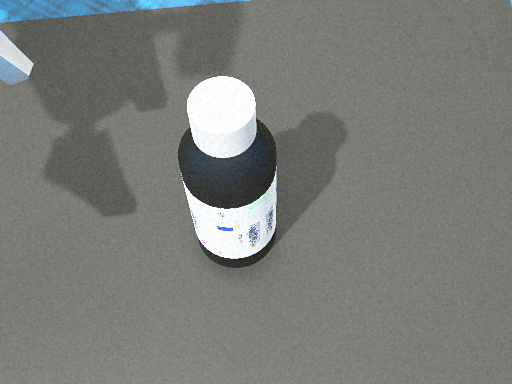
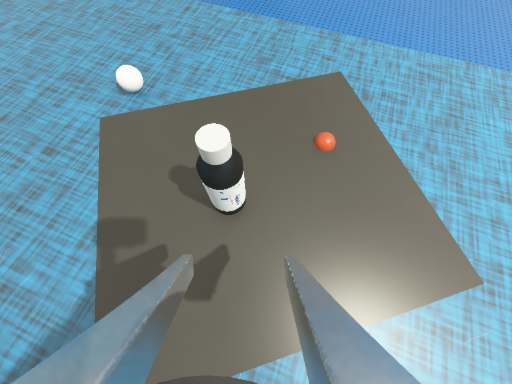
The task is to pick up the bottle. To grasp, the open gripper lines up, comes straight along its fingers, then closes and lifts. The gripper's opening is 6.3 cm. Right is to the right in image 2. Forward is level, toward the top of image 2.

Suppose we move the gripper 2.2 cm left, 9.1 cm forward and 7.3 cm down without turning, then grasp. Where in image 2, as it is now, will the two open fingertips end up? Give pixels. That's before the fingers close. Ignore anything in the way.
(200, 189) and (253, 190)

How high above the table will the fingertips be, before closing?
3.8 cm

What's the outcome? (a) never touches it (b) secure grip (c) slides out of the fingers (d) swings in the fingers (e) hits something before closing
b

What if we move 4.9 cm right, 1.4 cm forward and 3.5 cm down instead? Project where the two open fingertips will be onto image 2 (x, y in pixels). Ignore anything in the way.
(262, 252) and (334, 252)

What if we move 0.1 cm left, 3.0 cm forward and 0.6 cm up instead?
(194, 220) and (281, 220)

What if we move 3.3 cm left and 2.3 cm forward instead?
(152, 232) and (238, 232)

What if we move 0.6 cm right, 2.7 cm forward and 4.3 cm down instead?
(215, 239) and (283, 239)

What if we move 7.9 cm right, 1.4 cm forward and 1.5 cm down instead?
(300, 247) and (380, 247)

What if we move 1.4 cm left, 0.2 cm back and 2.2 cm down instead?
(182, 270) and (262, 270)

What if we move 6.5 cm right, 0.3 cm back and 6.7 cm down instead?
(277, 275) and (341, 275)

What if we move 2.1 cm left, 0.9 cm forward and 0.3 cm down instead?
(166, 251) and (254, 251)
